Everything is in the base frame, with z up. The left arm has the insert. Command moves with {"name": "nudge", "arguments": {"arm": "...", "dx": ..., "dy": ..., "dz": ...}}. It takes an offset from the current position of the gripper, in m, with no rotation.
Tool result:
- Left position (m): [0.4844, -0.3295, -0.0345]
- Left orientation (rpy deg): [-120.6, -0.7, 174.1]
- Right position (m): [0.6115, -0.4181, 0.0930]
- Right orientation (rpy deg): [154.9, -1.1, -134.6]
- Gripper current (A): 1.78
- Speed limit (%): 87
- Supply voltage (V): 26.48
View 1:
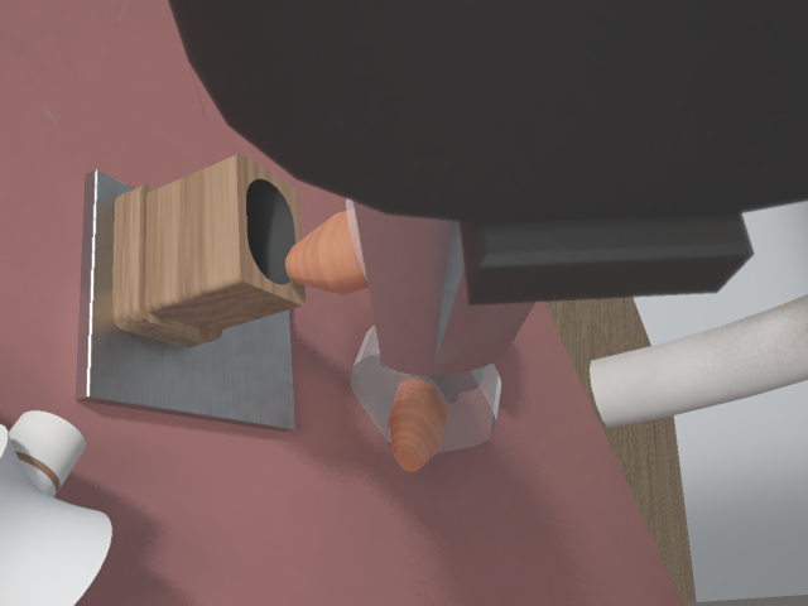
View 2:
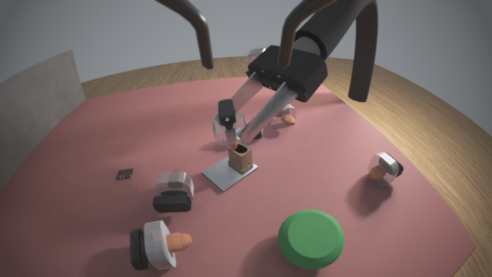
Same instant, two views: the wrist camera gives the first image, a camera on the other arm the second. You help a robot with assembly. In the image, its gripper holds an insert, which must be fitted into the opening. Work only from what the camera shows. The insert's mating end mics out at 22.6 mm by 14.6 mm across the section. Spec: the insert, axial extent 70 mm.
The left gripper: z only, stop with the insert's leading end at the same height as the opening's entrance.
{"name": "nudge", "arguments": {"arm": "left", "dx": 0.0000, "dy": 0.0000, "dz": -0.0016}}
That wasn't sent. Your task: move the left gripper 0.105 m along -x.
{"name": "nudge", "arguments": {"arm": "left", "dx": -0.1050, "dy": 0.0000, "dz": 0.0000}}
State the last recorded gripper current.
1.78 A
